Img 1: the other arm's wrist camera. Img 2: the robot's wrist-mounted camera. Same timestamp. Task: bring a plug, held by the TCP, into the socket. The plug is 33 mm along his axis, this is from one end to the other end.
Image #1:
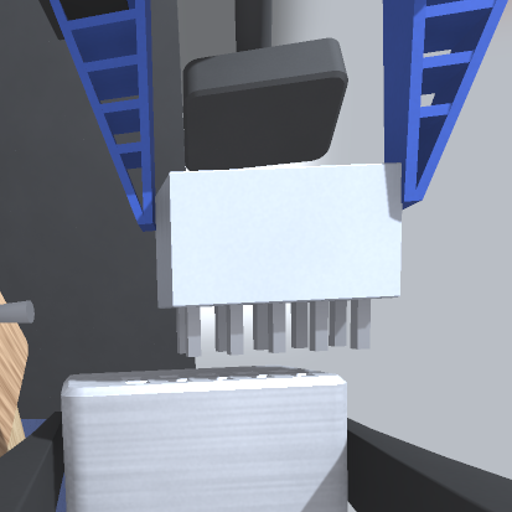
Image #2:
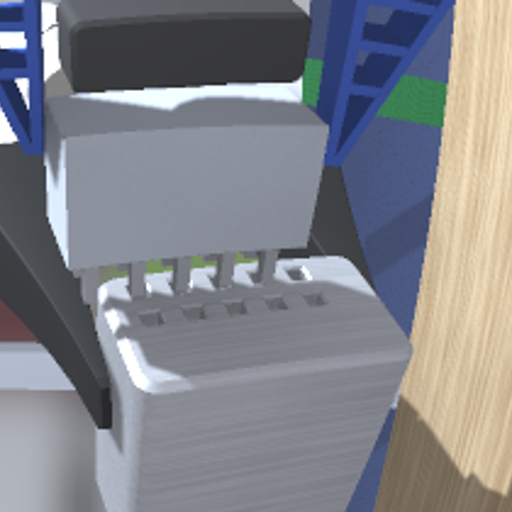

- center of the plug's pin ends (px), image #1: (268, 350)
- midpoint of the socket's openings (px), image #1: (213, 376)
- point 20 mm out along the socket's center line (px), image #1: (211, 276)
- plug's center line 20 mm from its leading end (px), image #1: (268, 248)
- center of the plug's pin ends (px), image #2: (173, 274)
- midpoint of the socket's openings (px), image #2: (229, 293)
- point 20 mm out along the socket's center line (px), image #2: (243, 202)
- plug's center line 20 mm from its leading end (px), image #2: (180, 177)
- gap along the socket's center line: 4.8 mm
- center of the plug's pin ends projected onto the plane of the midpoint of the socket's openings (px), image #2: (171, 295)
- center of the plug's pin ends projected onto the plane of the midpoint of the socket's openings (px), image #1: (269, 374)

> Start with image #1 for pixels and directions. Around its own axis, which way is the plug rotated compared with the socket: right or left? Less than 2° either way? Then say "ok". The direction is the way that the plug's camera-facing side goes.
ok

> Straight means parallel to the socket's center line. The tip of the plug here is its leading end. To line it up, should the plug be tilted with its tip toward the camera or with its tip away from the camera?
Tilt it 2° with its tip toward the camera.

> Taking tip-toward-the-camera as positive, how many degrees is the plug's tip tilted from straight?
-2 degrees

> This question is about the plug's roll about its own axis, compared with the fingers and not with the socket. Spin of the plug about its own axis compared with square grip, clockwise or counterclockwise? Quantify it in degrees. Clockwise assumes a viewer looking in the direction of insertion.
13° counterclockwise

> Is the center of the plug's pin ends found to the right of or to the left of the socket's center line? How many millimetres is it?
10.6 mm right

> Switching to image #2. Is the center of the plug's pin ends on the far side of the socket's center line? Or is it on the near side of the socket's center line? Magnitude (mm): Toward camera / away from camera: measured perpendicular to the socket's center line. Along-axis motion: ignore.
3.0 mm to the near side

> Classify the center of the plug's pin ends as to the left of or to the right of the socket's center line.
left

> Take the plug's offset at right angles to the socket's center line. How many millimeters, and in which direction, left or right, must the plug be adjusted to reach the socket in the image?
10.4 mm, right
